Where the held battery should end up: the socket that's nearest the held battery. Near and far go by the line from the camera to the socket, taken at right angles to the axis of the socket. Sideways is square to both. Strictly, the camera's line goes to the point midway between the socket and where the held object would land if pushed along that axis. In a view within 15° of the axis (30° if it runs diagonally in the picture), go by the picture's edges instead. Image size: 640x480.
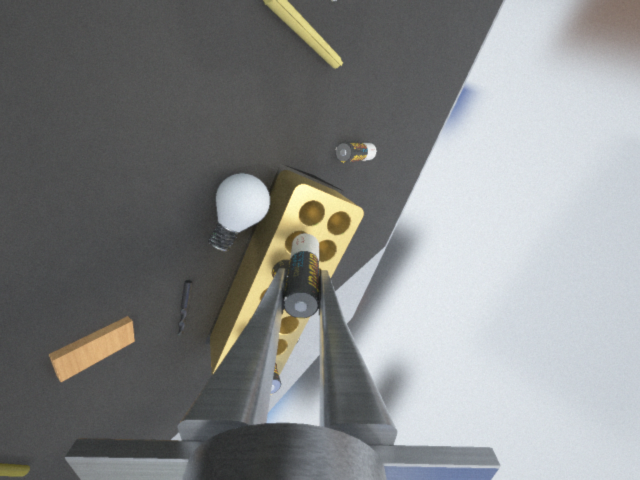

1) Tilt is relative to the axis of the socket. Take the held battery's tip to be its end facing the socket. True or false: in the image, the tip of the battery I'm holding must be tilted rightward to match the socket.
False
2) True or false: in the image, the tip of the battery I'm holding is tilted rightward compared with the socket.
True
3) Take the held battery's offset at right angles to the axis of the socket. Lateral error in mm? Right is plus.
4 mm
